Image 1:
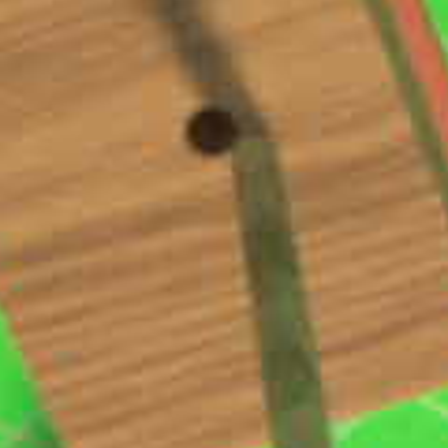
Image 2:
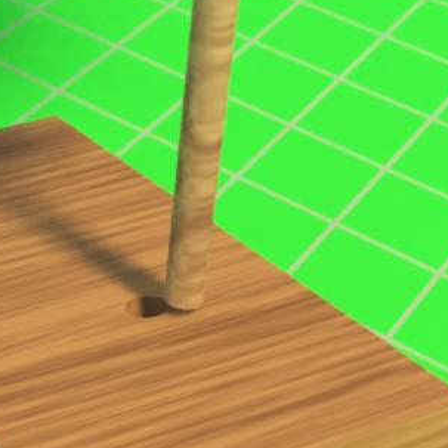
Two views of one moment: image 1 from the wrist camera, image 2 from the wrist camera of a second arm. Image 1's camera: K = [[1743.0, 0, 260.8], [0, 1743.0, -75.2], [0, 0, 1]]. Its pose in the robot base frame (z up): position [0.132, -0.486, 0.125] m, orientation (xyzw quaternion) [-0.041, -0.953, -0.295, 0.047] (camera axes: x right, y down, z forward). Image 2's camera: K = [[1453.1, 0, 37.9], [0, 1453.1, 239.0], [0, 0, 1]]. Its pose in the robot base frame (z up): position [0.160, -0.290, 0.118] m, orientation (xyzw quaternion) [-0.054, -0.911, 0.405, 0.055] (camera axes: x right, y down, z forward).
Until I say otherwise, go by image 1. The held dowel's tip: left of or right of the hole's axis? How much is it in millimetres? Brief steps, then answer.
Tip at (254, 156), hole at (211, 132)
Gap along the axis ≈ 1.5 mm
Pushed straight in, it lands at (254, 148)
Its miss has a component of 43.6 px right
Scale that way ≈ 12.12 px/mm
Offset = 43.6 / 12.12 = 3.6 mm
Answer: Right, 3.6 mm
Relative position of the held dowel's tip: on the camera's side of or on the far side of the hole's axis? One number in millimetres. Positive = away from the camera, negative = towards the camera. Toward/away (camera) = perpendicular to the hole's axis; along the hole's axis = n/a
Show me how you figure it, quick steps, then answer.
Image 1: tip at (254, 156), hole at (211, 132)
Image 2: tip at (184, 297), hole at (147, 306)
Let g be the gap along the axis, d the offset away from image 1's camera, and s the offset to the right in image 1
s ≈ 3.6 mm
In image 1 it looks 1.8 mm out along the axis: 0.42 g + 0.91 d - 0.03 s = 1.8
In image 2 it looks 0.8 mm out along the axis: 0.88 g - 0.48 d + 0.04 s = 0.8
Solving: g = 1.5 mm, d = 1.4 mm
Answer: +1.4
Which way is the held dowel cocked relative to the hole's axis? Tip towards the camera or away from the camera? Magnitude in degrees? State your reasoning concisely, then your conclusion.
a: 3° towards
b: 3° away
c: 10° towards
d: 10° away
If it were straight, the held dowel would be seen about 25° from end-on
It's seen about 35° from end-on
Its back end leans 35 - 25 = 10° away from the camera, so its tip points towards the camera
Answer: c
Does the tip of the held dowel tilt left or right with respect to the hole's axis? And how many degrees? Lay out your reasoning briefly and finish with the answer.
Tip at (254, 156)
30 mm back along its center line: (296, 412)
If it were straight, that would be at (255, 355)
The difference has a component of 43.1 px right
At about 15.15 px/mm, that's 43.1 / 15.15 = 2.8 mm
Its back end leans asin(2.8 / 30) = 5° that way, so its tip points left
Answer: Left, 5°
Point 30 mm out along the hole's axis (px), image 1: (201, 323)
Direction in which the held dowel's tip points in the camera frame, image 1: [-0.10, -0.45, 0.89]
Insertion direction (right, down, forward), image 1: [-0.01, -0.31, 0.95]
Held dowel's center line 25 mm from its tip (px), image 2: (207, 74)
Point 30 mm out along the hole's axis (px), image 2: (133, 21)
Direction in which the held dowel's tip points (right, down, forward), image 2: [-0.03, 0.82, 0.57]
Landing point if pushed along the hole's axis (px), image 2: (184, 310)
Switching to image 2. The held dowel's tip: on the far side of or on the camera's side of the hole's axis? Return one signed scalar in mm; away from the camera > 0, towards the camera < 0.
-1.0
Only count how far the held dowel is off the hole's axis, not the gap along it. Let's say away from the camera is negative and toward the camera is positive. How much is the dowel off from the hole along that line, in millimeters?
+1.0 mm
